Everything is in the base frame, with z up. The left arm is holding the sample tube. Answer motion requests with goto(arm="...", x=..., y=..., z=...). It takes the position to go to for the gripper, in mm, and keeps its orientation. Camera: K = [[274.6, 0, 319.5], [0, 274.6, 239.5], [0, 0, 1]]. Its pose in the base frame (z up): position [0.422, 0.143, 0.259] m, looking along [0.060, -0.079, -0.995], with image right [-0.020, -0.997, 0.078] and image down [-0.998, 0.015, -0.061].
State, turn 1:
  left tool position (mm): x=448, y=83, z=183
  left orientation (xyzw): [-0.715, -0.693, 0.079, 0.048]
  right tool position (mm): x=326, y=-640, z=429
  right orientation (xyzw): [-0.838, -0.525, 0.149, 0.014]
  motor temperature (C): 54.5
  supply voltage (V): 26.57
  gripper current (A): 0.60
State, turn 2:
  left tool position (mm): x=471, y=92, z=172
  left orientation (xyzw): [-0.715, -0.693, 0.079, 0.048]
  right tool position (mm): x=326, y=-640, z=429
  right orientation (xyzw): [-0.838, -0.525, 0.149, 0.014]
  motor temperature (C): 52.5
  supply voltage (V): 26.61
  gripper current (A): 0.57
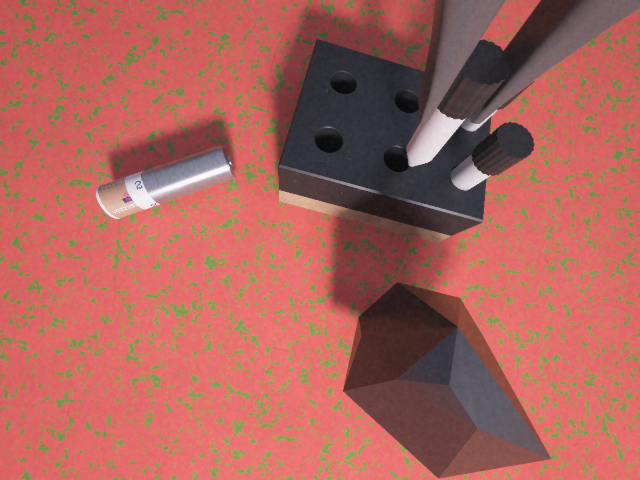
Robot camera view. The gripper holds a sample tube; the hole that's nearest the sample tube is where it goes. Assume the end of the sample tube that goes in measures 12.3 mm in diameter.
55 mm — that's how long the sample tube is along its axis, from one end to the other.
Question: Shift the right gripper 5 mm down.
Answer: goto(arm="right", x=326, y=-640, z=424)

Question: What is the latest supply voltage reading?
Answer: 26.61 V

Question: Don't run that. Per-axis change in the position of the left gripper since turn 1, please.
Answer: x=23, y=9, z=-11

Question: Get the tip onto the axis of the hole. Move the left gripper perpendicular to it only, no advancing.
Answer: goto(arm="left", x=474, y=98, z=172)
